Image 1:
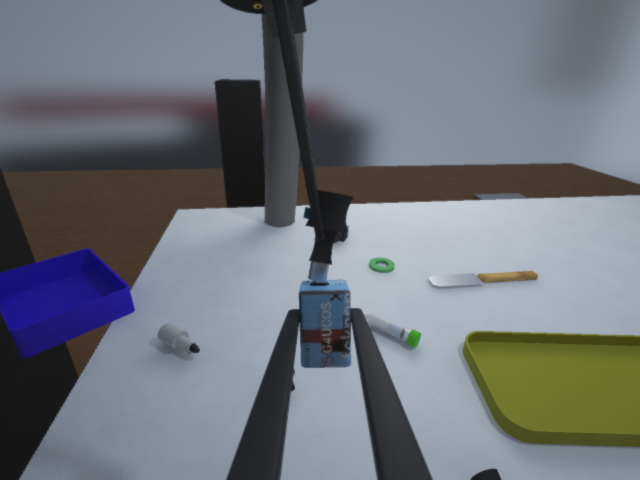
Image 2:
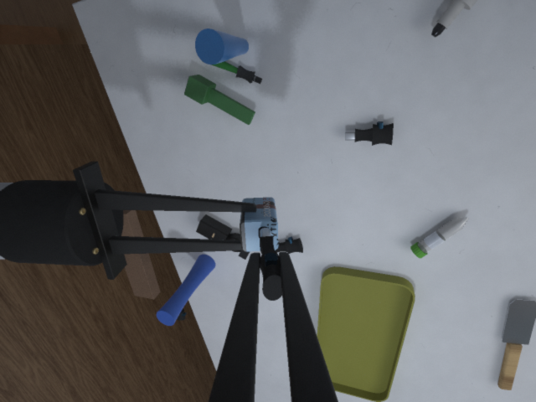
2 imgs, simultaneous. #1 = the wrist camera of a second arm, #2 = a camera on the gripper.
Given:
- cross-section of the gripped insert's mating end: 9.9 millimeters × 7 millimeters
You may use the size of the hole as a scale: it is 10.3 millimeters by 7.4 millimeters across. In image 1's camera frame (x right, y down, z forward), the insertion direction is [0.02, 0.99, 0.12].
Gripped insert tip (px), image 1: [317, 280]
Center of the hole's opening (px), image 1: [319, 284]
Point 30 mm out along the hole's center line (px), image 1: [318, 227]
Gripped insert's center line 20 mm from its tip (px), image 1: [323, 242]
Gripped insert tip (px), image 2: [265, 233]
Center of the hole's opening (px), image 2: [263, 233]
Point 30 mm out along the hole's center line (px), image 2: [264, 258]
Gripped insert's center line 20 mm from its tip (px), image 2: [268, 254]
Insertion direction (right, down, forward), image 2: [-0.04, -0.42, 0.91]
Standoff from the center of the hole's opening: 2.0 mm
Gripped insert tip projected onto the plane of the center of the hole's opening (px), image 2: [265, 231]
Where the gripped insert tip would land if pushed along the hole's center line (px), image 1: [317, 283]

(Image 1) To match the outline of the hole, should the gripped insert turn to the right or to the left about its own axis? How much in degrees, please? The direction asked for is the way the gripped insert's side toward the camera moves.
0°

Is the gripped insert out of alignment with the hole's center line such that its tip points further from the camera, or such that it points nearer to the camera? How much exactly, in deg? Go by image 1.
4° nearer

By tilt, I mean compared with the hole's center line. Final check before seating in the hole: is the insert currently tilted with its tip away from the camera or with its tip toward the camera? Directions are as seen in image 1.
It is tilted with its tip 4° toward the camera.

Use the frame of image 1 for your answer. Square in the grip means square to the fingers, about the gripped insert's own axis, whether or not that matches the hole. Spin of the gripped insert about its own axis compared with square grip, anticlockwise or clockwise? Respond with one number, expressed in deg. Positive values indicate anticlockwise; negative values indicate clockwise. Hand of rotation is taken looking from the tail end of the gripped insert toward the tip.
0

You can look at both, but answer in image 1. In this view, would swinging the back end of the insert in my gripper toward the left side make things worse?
No
